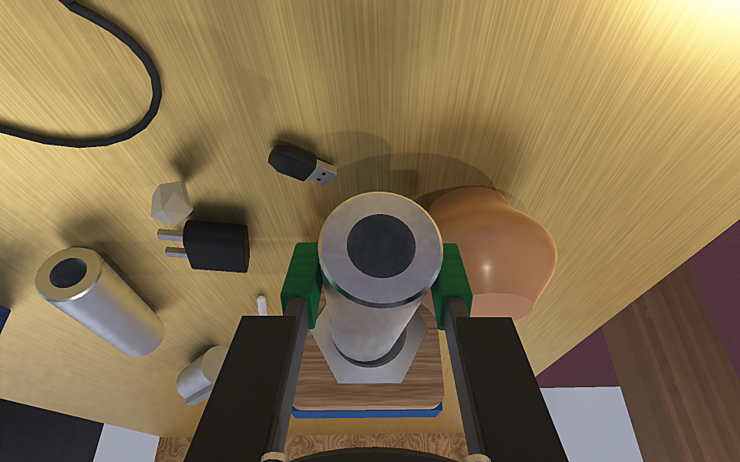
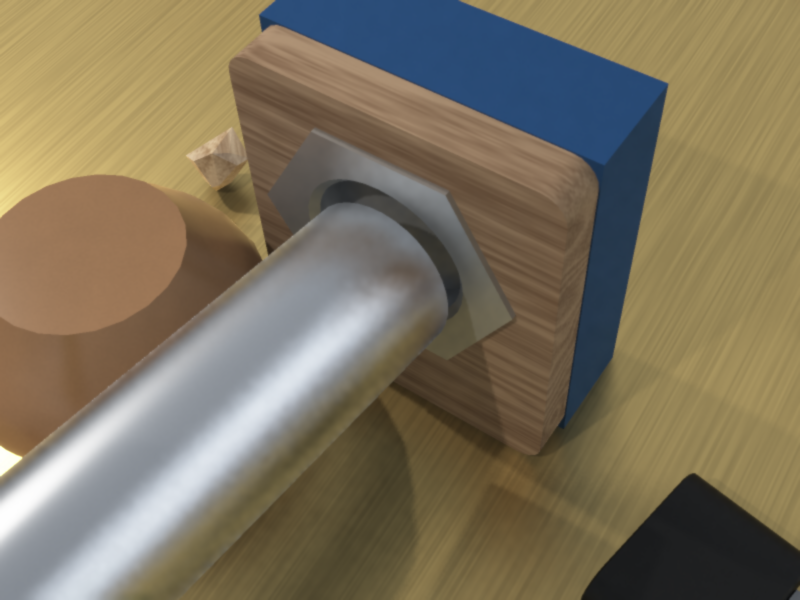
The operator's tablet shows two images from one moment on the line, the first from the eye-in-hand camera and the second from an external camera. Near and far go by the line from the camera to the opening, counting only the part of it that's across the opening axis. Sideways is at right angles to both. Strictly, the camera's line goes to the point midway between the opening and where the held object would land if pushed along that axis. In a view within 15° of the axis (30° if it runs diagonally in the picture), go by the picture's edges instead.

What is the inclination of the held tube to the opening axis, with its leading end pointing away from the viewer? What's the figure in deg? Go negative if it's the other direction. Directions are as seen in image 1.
+8
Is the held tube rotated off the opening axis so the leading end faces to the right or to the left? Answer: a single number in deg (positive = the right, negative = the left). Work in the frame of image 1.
-2
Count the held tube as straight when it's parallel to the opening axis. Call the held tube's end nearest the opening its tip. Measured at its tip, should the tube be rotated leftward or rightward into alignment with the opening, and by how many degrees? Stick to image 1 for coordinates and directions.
Rightward, 2°
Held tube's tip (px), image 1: (364, 326)
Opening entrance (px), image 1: (369, 329)
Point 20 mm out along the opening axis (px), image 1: (369, 317)
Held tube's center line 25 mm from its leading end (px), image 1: (366, 317)
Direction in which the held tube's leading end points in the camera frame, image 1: [-0.05, 0.41, 0.91]
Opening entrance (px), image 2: (383, 253)
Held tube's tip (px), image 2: (378, 275)
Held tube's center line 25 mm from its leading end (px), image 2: (309, 338)
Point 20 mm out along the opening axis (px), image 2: (333, 310)
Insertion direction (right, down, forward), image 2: [0.57, -0.67, 0.48]
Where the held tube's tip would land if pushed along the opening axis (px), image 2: (393, 258)
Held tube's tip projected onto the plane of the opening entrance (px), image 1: (364, 329)
